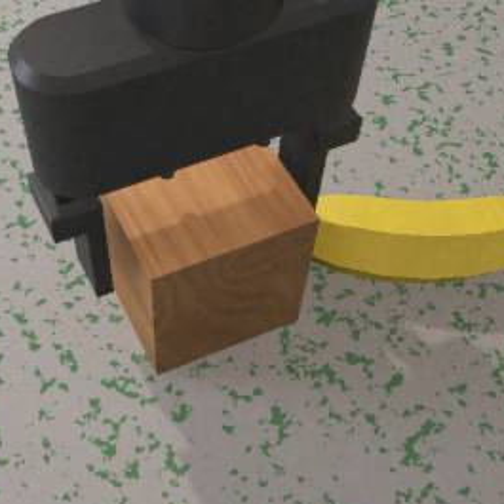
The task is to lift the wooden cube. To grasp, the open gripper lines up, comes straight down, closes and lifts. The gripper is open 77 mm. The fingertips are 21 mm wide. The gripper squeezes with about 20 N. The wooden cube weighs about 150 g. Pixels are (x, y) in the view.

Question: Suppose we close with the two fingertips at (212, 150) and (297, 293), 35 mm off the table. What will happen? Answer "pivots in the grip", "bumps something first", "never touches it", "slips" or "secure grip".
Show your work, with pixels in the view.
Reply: Way in: clear.
The fingers overlap it by 27 mm from their tips.
Width at the pads: 62 mm
Once gripped, the pads press on it head-on.
Weight: about 150 g
Center of mass: (196, 241), 26 mm horizontally from the middle of where it's gripped
The pads can hold that.
Answer: secure grip
